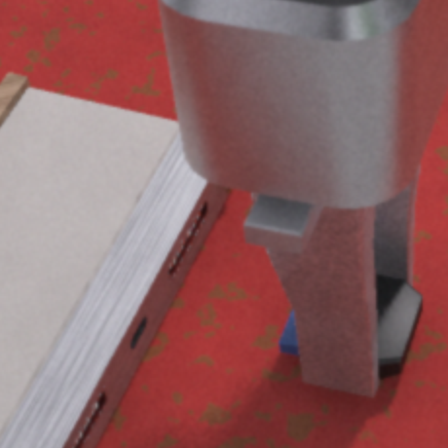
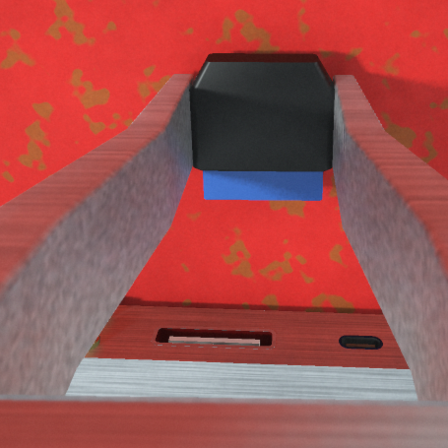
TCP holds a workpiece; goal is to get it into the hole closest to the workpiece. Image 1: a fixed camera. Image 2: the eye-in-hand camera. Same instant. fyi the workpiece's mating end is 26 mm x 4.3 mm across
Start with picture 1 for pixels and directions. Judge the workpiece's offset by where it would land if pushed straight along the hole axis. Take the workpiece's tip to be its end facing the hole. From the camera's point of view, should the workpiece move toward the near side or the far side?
Toward the far side.
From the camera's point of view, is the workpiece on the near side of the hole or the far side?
The near side.
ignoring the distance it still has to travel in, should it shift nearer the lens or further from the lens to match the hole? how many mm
further from the lens, 2 mm
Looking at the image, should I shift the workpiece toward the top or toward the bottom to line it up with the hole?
Shift it toward the top of the image.
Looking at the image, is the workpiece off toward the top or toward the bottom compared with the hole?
It's off toward the bottom of the image.
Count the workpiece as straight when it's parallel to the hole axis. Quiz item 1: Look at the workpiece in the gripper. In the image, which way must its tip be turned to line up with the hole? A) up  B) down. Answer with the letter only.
A
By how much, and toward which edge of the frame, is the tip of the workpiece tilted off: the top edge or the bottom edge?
3° toward the bottom edge
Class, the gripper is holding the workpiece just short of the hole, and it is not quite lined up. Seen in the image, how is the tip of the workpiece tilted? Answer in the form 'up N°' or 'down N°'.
down 3°
